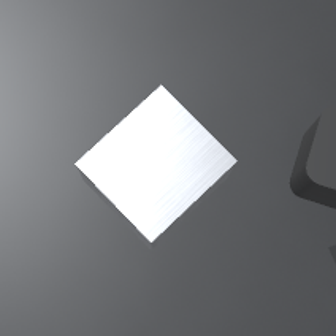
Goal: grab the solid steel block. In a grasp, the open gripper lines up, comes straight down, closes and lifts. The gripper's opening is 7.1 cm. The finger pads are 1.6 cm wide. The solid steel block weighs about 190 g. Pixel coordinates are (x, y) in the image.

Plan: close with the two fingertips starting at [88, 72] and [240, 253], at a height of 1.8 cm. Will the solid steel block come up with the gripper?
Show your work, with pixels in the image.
Way in: clear.
The fingers overlap it by 0.4 cm from their tips.
Width at the pads: 3.2 cm
Once gripped, the pads press on it head-on.
Weight: about 190 g
Center of mass: [155, 171], 0.3 cm horizontally from the middle of where it's gripped
The pads can hold that.
Answer: Yes.
